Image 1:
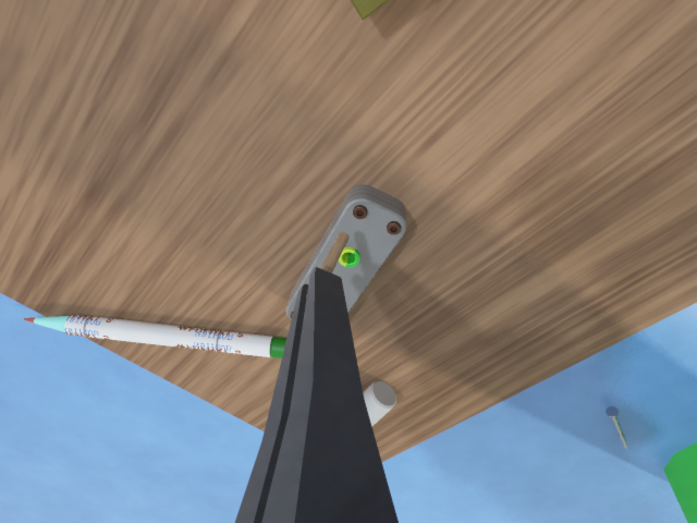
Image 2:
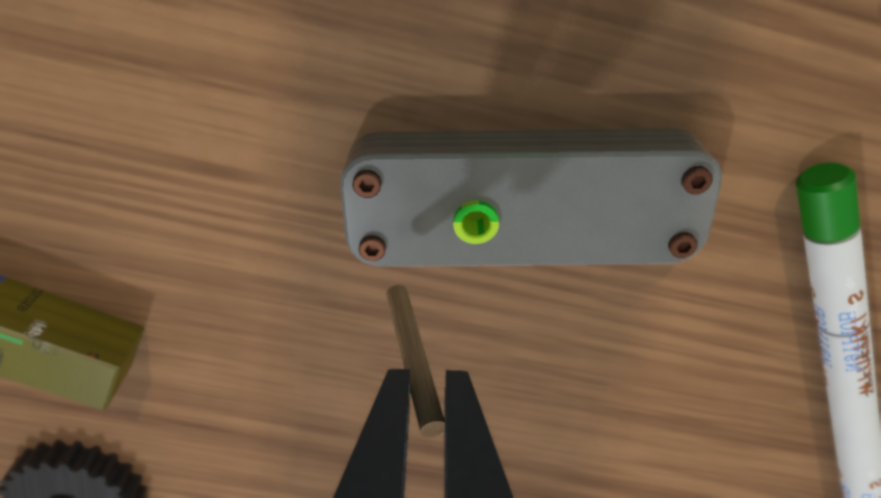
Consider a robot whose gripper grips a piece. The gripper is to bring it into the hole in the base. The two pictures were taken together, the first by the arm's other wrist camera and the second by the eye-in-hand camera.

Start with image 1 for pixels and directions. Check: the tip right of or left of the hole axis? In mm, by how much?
3.2 mm left
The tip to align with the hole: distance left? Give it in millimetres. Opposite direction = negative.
-3.2
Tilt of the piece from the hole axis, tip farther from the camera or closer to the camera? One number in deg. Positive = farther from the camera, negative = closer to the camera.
-10.0
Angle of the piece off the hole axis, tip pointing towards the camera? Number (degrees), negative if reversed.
10.0
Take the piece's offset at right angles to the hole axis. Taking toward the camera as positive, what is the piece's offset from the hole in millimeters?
17.7 mm
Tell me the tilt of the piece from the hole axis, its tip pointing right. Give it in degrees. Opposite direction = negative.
13.2
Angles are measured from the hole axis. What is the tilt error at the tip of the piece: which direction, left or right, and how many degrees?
Right, 13.2°
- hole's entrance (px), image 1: (349, 258)
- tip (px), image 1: (343, 236)
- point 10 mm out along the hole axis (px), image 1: (346, 273)
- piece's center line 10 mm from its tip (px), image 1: (334, 254)
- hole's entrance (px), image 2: (476, 224)
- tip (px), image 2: (396, 292)
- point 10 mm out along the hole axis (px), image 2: (478, 251)
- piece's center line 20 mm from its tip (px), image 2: (418, 374)
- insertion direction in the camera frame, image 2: [0.00, -0.53, 0.85]
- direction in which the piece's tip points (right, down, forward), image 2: [-0.24, -0.64, 0.73]
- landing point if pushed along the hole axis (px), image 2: (399, 263)
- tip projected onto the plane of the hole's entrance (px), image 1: (346, 220)
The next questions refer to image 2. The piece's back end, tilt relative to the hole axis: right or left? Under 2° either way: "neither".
right
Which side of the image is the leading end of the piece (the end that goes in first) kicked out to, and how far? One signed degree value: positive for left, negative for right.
14.0°
